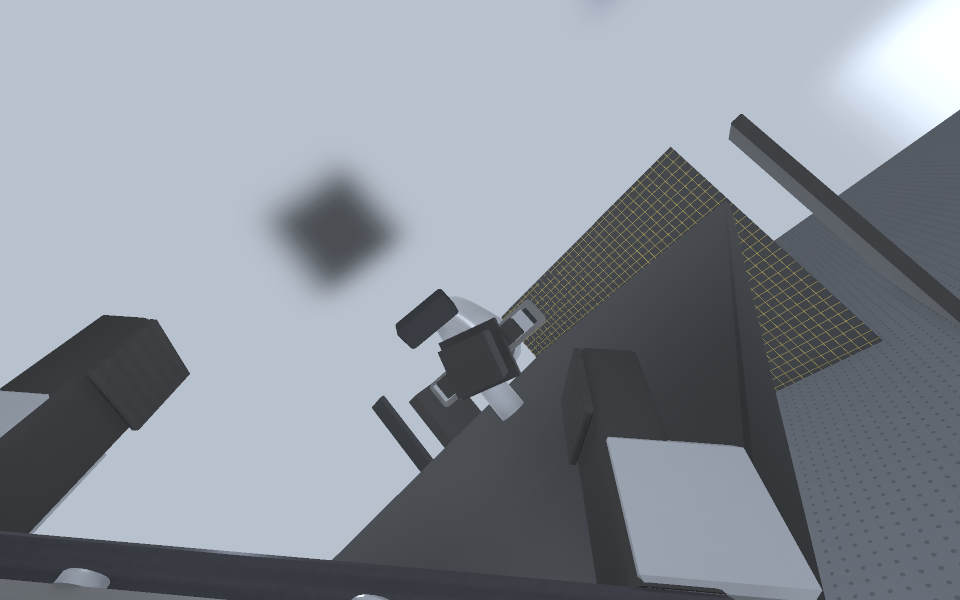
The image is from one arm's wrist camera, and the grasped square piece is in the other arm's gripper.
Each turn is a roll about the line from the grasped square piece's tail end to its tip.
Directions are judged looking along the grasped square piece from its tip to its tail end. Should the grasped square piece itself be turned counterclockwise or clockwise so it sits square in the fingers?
counterclockwise
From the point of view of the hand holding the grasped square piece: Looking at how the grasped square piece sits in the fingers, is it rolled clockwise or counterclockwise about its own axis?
counterclockwise
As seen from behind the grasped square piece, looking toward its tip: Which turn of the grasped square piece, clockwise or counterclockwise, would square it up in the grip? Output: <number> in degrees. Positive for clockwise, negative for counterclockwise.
16.7
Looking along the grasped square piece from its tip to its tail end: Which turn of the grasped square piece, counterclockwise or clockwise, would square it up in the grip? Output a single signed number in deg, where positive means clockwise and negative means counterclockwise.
-16.7
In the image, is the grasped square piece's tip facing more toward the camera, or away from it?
toward
